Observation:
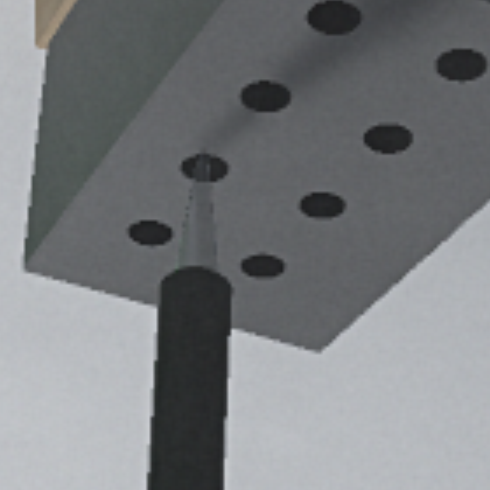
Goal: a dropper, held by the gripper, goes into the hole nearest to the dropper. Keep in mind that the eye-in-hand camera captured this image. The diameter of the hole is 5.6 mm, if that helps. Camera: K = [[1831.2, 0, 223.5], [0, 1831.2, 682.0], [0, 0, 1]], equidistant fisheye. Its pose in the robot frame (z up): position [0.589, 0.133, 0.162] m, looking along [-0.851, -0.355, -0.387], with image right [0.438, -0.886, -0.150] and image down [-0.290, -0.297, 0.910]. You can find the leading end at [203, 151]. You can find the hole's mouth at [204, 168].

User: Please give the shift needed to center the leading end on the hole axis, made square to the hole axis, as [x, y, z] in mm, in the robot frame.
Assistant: [-3.2, -1.7, -0.2]
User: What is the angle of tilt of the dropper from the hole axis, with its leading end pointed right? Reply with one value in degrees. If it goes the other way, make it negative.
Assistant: 0
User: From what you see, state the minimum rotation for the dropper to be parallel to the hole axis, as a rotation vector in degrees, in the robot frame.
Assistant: [0, 0, 0]
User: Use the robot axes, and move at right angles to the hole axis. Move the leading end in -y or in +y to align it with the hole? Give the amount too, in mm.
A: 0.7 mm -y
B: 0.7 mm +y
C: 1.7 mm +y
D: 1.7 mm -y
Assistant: D
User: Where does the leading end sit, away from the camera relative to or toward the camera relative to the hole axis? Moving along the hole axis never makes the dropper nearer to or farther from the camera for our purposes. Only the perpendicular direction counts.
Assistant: Toward
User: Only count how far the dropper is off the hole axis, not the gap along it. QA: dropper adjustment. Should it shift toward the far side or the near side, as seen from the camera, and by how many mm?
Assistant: Far side, 3.6 mm
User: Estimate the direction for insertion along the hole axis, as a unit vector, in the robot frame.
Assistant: [0.00, 0.13, -0.99]
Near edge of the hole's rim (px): [205, 154]
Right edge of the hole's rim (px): [229, 169]
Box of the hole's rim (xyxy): [180, 154, 229, 182]
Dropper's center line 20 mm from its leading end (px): [195, 299]
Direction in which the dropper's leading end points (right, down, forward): [0.04, -0.94, 0.34]
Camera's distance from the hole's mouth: 21.3 cm
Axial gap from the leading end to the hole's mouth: 0.2 mm
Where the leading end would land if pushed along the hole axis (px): [203, 150]
